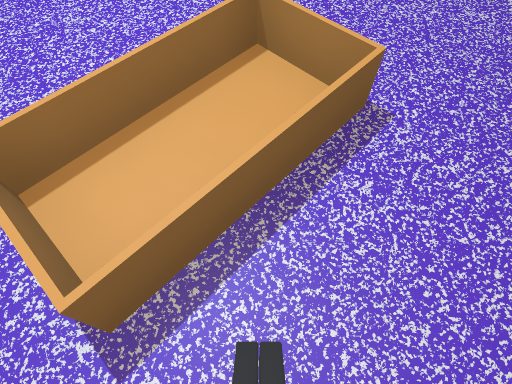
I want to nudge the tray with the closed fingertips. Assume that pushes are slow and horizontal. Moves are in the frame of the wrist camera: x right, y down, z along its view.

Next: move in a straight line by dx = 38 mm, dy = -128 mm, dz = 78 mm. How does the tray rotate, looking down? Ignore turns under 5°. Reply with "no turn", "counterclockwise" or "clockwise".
counterclockwise
